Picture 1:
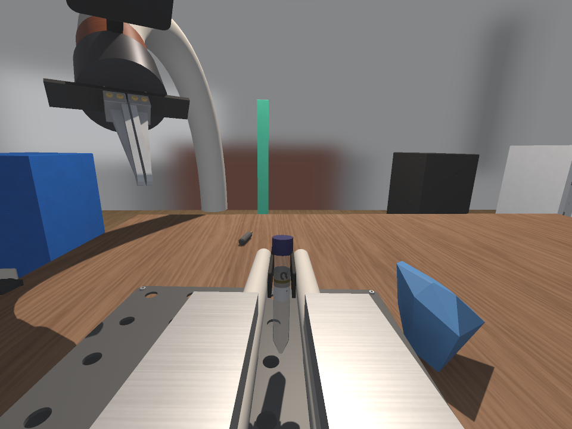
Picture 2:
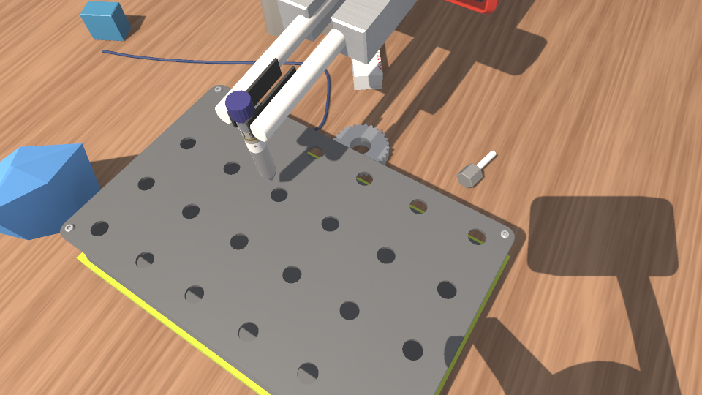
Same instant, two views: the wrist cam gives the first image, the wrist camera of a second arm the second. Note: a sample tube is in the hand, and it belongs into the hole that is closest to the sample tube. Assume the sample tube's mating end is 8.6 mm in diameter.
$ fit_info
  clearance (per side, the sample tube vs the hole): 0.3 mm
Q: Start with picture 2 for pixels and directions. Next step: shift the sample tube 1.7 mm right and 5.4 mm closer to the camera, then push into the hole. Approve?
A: No. Swing the sample tube's upper end 4° right and 3° farther from the camera, pivoting on its leading end. Then make that move, and slide it straight in.
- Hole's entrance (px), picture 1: (271, 361)
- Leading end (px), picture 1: (280, 352)
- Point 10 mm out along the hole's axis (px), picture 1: (271, 346)
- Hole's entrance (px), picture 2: (279, 194)
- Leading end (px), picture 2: (271, 178)
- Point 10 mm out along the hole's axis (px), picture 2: (276, 184)
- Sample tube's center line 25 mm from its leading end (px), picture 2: (260, 152)
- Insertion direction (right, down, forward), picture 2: [0.03, 0.53, 0.85]
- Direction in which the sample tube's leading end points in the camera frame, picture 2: [0.08, 0.46, 0.88]
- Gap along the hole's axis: 8.0 mm
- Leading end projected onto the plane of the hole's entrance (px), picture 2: (273, 187)
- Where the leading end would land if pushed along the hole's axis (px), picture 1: (280, 364)
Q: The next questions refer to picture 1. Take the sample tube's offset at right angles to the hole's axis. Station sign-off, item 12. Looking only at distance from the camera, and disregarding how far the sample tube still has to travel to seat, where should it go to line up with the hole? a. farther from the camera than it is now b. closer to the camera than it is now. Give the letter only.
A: a
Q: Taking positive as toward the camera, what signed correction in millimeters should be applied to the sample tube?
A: -2.3 mm
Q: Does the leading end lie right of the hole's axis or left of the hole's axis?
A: Right
